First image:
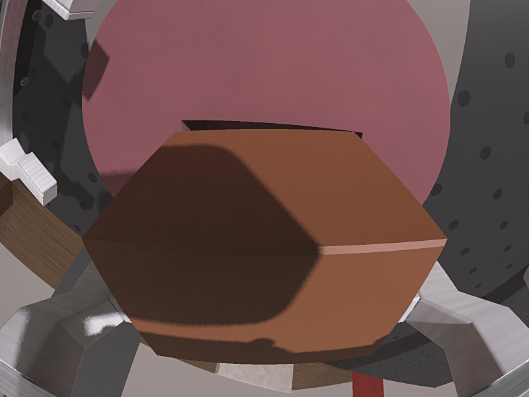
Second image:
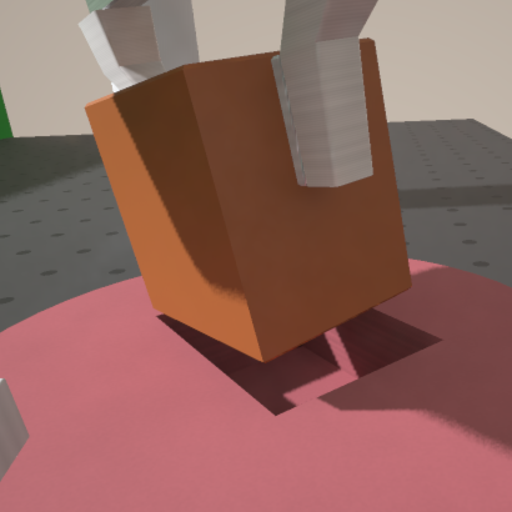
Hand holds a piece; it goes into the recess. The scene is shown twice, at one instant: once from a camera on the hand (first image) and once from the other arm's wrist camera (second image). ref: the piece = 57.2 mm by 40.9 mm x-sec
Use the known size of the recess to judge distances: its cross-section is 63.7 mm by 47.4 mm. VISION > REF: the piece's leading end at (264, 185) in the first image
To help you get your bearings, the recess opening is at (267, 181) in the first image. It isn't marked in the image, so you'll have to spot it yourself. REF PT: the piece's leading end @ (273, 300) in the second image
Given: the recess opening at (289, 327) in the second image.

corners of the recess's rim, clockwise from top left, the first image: (180, 119), (362, 132), (336, 232), (196, 218)
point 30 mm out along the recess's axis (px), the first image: (256, 238)
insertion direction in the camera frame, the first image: [0.11, -0.61, 0.79]
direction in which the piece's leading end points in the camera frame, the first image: [0.00, -0.53, 0.85]
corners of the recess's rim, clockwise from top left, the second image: (155, 316), (296, 274), (443, 339), (275, 416)
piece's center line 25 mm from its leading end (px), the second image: (248, 202)
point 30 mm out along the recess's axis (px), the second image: (278, 213)
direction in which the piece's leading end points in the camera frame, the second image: [0.19, 0.91, 0.36]
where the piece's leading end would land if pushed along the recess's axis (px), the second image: (276, 332)
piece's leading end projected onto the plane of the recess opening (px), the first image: (267, 172)
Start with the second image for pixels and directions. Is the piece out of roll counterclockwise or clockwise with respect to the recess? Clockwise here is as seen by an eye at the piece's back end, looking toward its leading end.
counterclockwise
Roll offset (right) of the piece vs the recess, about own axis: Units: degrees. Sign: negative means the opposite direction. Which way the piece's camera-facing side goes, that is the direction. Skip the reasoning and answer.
1.8
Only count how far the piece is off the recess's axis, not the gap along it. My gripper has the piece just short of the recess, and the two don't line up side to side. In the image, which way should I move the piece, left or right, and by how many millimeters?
Right, 3.4 mm
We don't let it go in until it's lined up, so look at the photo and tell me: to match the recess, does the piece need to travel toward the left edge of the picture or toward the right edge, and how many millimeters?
Toward the right edge, 3.4 mm
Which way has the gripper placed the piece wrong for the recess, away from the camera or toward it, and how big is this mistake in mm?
Toward the camera, 2.2 mm.
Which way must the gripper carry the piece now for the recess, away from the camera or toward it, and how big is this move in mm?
Away from the camera, 2.2 mm.
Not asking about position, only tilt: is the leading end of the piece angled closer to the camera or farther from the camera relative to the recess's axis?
closer
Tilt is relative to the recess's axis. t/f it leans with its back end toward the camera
false
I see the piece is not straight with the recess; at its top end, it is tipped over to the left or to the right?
It is tipped to the left.
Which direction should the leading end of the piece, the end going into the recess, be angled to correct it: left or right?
left
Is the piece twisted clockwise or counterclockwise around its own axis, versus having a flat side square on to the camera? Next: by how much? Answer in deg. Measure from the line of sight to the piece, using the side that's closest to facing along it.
28.0° counterclockwise
